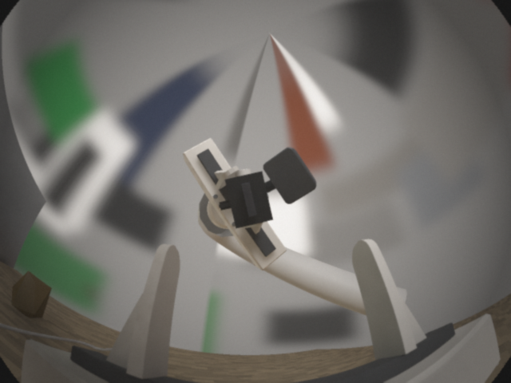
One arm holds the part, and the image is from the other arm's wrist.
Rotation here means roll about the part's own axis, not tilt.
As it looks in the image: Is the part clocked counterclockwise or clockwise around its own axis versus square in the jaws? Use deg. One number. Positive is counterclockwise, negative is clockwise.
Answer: -21
